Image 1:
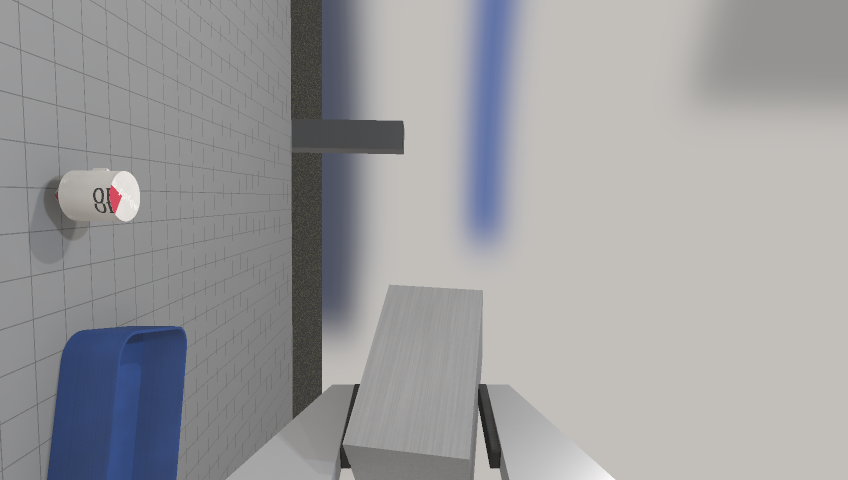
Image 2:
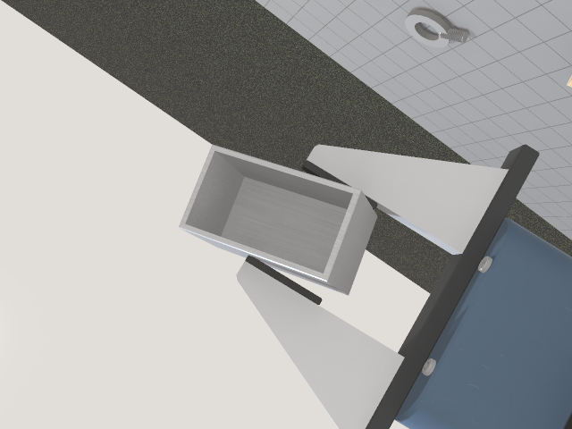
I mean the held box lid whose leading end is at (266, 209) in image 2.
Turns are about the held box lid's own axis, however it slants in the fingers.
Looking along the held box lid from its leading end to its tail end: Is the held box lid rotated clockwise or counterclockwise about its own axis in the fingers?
counterclockwise
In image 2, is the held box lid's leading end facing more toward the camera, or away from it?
toward
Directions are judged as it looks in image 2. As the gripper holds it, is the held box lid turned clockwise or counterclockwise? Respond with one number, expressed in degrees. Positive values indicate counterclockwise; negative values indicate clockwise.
9
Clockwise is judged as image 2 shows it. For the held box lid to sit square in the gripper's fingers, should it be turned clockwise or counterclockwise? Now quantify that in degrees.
clockwise, 9°
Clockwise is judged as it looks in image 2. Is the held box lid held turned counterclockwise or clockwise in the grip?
counterclockwise
